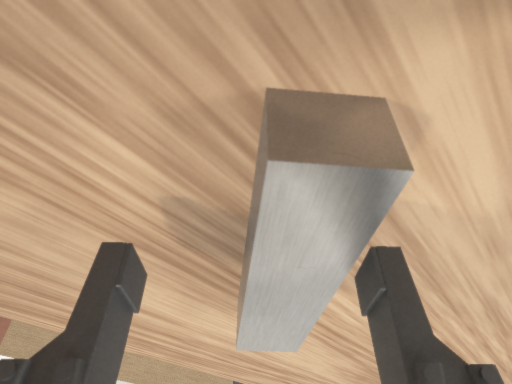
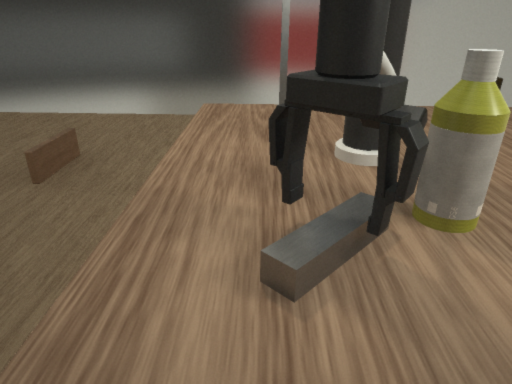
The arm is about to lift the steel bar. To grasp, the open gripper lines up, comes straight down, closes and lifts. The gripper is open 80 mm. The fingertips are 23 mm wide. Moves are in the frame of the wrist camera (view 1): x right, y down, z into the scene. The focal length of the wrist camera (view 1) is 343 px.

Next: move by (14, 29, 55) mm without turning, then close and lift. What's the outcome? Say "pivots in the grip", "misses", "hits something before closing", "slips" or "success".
pivots in the grip

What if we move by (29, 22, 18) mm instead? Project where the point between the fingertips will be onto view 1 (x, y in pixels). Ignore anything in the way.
(320, 306)
